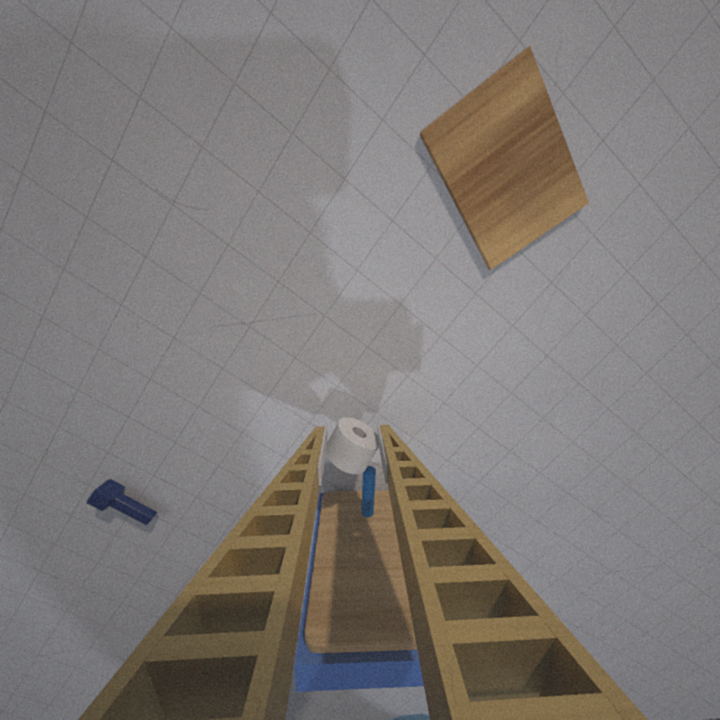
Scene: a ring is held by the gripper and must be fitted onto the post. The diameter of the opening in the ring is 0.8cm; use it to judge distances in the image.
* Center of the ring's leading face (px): [345, 456]
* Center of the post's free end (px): [369, 468]
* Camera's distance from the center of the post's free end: 14.9 cm
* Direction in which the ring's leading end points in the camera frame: [-0.46, 0.86, 0.24]
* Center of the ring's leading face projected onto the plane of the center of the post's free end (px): [345, 474]
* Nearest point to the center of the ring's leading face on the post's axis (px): [370, 450]

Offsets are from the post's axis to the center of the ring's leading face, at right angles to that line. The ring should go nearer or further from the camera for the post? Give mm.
Further, 5 mm.

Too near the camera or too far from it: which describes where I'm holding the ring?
Too near the camera.

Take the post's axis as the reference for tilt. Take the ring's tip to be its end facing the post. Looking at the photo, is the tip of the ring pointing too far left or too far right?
It's pointing too far left.

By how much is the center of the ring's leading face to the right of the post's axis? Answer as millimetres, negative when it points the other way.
-13

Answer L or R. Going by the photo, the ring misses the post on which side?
L
